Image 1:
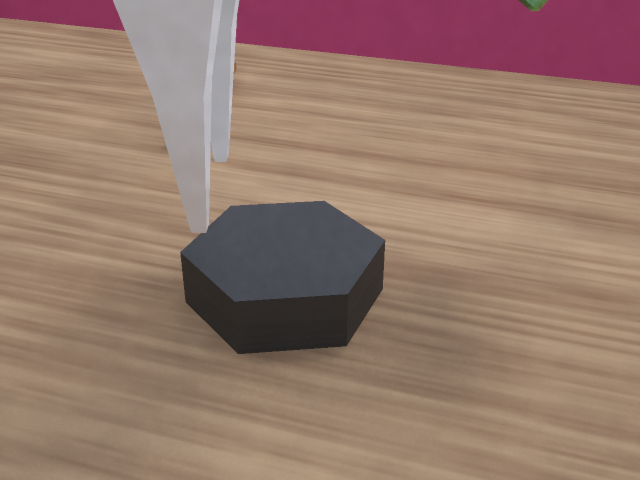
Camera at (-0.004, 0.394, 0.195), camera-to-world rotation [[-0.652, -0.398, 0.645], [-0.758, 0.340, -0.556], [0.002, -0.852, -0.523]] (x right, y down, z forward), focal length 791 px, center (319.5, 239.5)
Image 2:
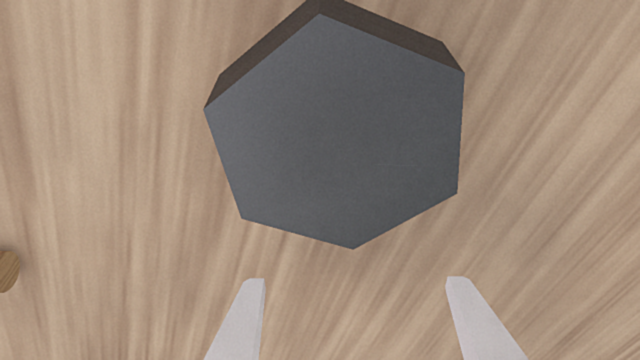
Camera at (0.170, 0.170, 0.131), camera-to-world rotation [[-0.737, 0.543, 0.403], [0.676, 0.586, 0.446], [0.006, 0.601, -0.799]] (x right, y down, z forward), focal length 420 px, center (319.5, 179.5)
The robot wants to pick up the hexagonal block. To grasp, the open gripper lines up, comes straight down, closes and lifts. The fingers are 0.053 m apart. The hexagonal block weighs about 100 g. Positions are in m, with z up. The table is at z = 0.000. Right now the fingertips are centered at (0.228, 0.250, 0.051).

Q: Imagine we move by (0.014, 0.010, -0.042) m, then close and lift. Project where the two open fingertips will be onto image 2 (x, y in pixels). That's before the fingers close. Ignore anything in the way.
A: (269, 226) and (403, 224)

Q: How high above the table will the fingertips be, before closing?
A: 0.009 m

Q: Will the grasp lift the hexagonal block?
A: No
